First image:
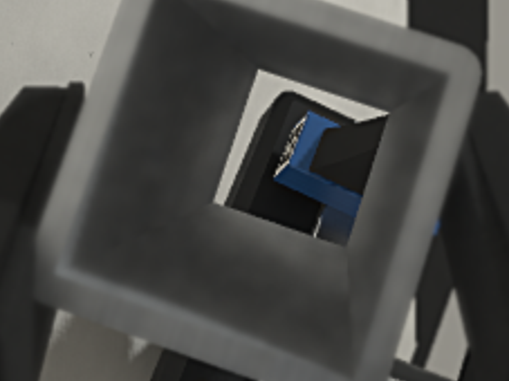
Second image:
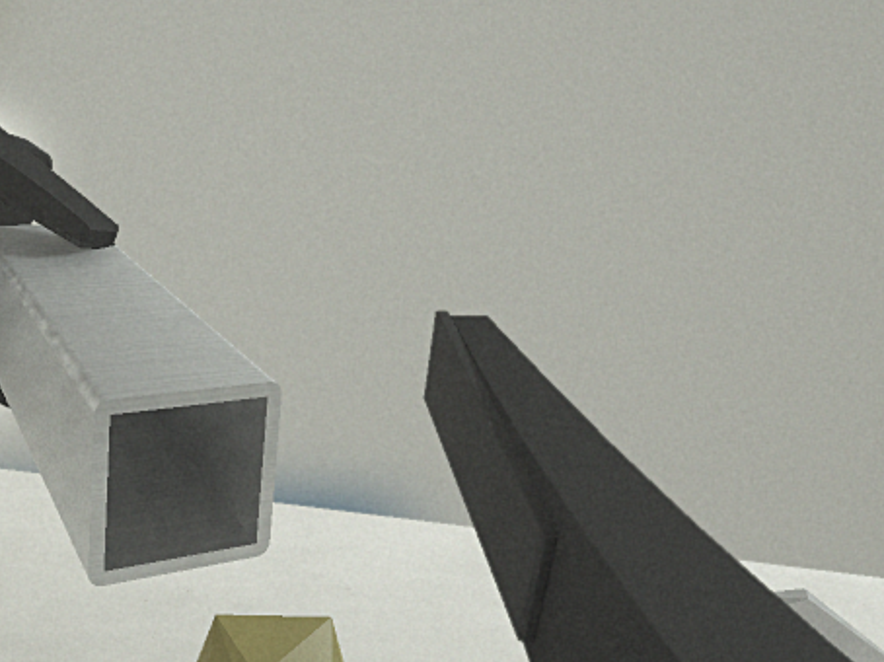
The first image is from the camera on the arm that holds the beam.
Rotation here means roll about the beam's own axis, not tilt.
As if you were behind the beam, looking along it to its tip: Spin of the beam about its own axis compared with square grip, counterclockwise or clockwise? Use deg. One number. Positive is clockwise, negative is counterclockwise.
18.0
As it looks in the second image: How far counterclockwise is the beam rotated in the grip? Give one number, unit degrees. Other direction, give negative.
18.0
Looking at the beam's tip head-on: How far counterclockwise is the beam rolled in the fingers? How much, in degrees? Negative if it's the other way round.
18.0
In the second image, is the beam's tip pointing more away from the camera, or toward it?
toward
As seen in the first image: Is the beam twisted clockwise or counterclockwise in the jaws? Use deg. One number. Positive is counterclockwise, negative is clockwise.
-18.0
